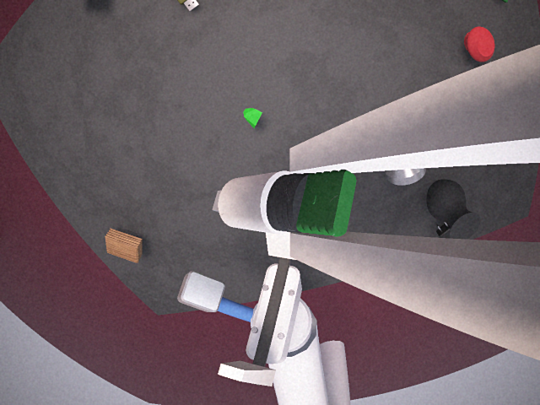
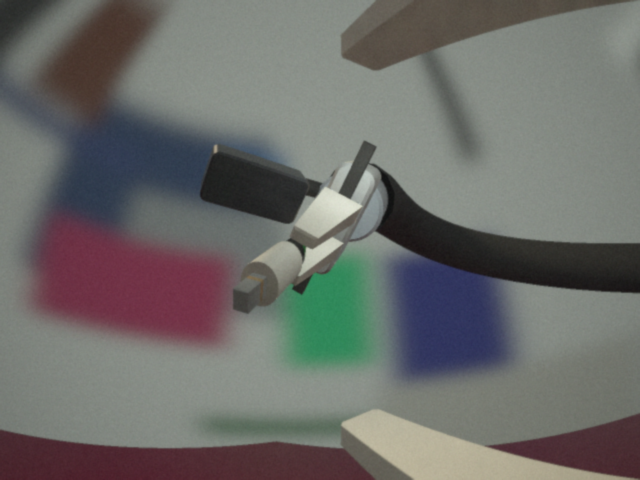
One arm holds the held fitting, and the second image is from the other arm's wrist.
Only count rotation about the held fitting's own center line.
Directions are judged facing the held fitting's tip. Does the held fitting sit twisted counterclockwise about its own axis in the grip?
yes

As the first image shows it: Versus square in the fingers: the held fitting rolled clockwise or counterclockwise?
clockwise

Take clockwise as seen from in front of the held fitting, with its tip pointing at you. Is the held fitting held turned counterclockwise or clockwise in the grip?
counterclockwise
